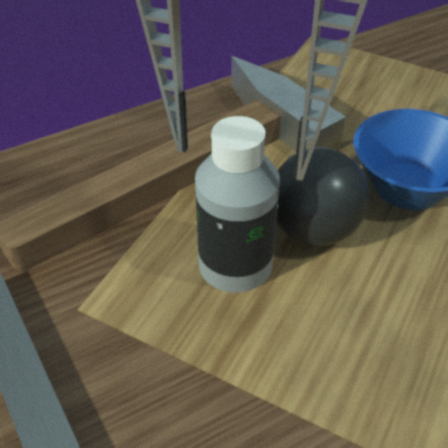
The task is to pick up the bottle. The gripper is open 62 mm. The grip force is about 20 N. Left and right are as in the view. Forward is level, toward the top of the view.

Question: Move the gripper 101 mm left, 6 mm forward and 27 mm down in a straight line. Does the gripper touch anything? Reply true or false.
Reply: true
